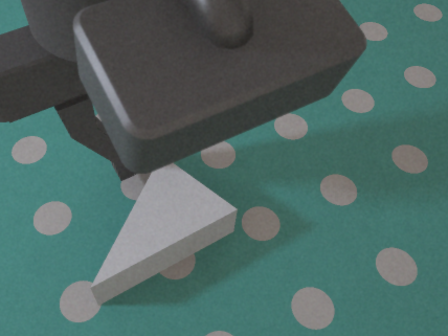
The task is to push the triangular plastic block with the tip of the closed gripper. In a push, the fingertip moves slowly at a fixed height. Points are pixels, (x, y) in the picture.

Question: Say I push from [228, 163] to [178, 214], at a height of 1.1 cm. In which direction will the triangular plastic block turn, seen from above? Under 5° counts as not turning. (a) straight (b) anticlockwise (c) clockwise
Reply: a
